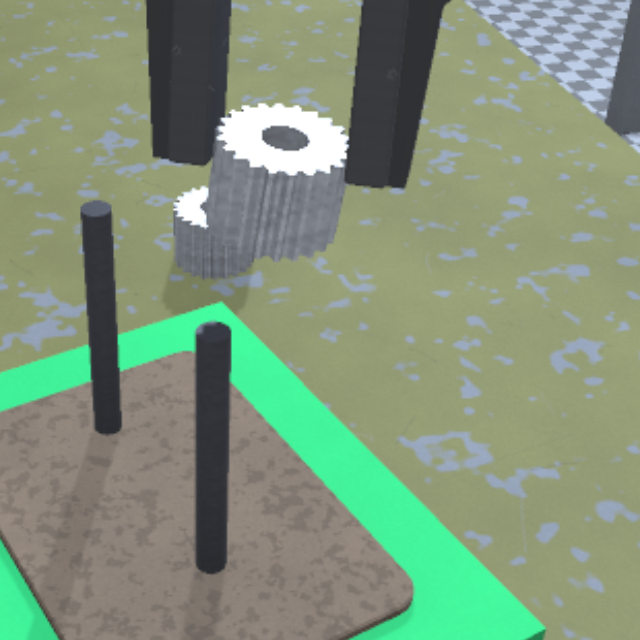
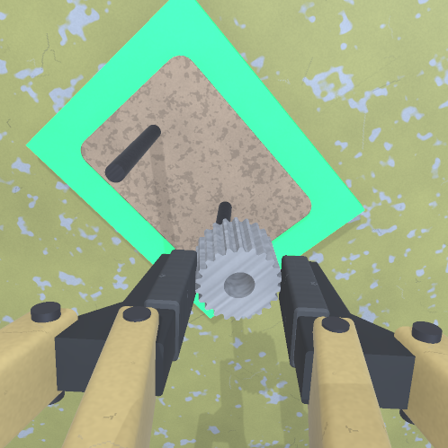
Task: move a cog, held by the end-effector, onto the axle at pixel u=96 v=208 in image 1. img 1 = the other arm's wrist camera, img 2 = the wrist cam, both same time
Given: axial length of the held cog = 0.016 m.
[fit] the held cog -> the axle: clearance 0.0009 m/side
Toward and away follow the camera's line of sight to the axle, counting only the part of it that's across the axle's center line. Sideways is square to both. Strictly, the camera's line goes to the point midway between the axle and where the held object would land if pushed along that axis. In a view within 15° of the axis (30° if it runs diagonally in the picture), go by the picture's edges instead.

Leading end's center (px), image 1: [270, 222]
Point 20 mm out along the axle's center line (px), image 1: [90, 111]
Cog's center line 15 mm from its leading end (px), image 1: [284, 144]
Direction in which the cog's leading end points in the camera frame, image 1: [-0.12, 0.78, 0.62]
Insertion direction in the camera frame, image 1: [-0.01, 0.81, 0.58]
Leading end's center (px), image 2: [234, 251]
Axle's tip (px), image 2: [114, 173]
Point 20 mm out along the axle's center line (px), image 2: [91, 198]
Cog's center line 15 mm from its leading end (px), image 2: [239, 282]
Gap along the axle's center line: 12.6 mm
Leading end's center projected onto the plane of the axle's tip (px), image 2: [235, 231]
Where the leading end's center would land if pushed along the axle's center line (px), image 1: [267, 285]
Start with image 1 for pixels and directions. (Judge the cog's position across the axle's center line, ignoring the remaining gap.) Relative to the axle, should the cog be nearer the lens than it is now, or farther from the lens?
Farther
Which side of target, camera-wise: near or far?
Near.
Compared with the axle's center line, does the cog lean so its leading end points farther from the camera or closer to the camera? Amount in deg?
Farther, 3°
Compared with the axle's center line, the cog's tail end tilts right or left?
Right
